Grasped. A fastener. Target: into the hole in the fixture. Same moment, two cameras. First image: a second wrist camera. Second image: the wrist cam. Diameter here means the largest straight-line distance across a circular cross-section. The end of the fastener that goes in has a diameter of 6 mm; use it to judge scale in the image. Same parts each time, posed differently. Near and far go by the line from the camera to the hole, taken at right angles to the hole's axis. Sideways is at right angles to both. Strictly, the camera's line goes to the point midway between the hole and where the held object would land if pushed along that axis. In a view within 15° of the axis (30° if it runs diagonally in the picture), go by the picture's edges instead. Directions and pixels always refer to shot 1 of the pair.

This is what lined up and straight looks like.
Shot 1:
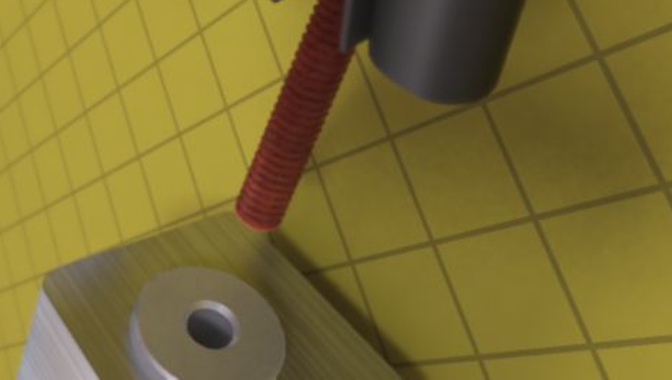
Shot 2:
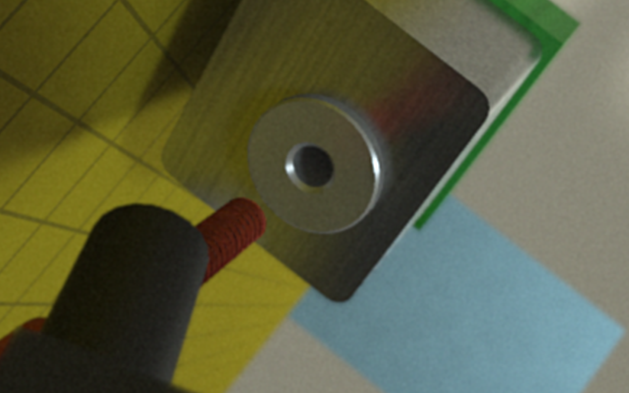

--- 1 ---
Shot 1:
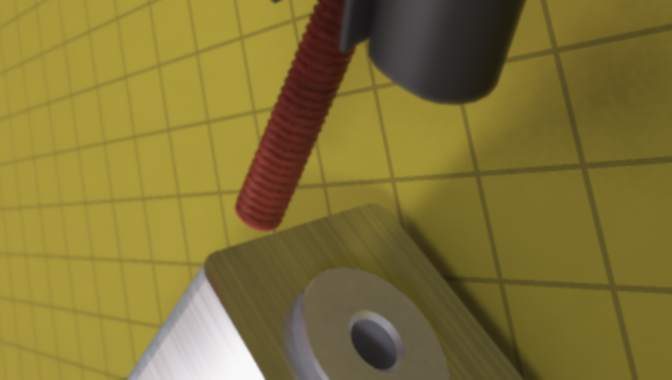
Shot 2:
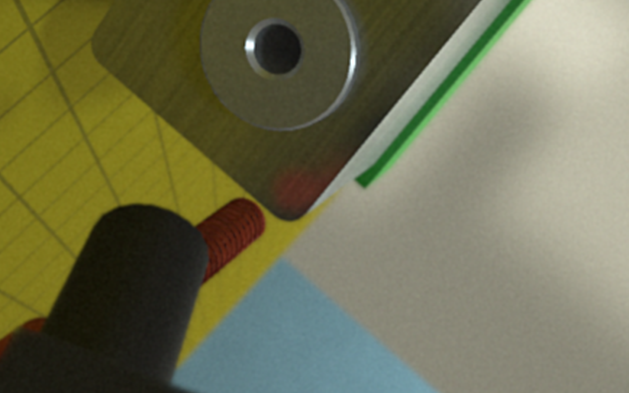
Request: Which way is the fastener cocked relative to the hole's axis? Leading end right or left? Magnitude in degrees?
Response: right, 11 degrees
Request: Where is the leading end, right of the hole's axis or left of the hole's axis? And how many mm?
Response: left, 19.6 mm
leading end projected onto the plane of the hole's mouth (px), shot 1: [235, 246]

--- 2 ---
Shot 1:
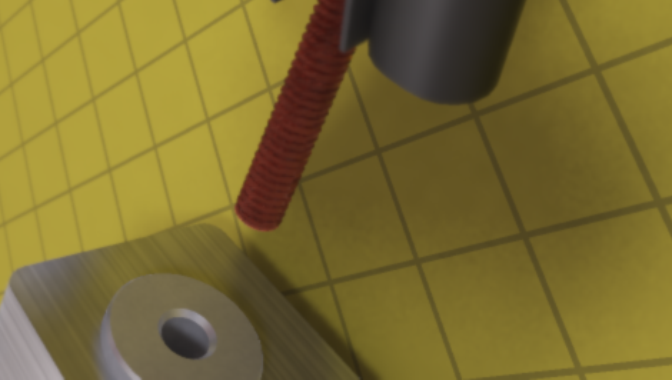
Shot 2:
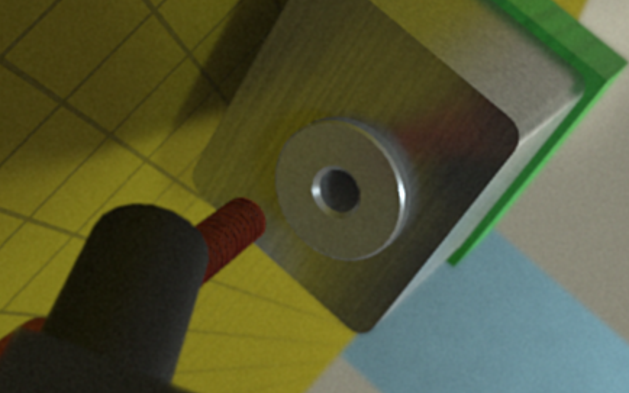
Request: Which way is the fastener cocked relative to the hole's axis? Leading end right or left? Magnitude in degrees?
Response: right, 3 degrees
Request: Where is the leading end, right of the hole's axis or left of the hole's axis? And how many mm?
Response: right, 1.2 mm
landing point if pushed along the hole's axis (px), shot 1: [204, 321]
